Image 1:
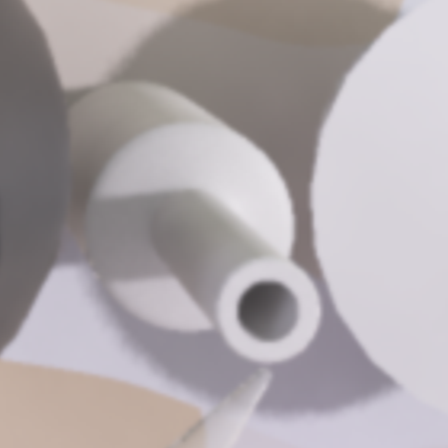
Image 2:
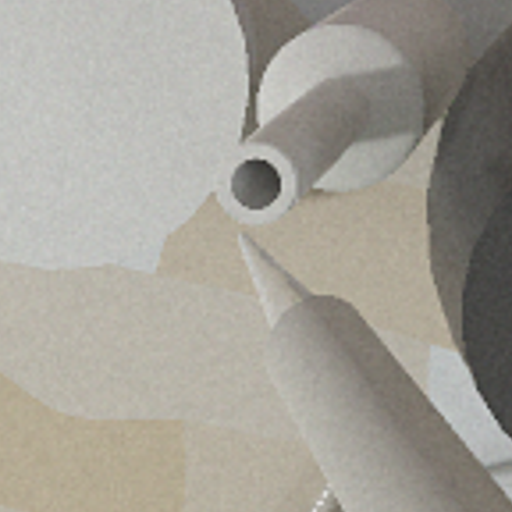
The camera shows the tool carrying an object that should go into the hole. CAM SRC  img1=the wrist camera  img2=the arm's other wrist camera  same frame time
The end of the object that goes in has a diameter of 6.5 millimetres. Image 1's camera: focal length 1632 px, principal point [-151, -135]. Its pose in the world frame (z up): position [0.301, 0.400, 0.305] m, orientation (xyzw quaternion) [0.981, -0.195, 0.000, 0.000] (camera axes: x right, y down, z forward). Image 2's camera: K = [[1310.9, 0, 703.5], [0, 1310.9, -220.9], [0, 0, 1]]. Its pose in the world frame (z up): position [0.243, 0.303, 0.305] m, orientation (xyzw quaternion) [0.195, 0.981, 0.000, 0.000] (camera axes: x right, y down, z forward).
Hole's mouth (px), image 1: [267, 311]
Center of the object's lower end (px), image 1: [264, 374]
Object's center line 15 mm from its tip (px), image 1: [223, 424]
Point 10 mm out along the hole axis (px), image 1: [291, 335]
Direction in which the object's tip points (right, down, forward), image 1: [0.48, -0.04, 0.87]
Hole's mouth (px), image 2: [256, 184]
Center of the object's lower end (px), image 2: [243, 237]
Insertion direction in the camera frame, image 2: [0.00, 0.00, 1.00]
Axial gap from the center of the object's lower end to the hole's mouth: 23.0 mm
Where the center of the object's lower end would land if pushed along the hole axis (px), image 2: [298, 182]
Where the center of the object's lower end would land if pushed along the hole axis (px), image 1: [214, 313]

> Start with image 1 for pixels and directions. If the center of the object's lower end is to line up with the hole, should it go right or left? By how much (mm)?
Right, 6.2 mm

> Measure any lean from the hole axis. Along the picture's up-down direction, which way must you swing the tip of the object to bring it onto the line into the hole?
Downward

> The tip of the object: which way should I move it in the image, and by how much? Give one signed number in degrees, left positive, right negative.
29°
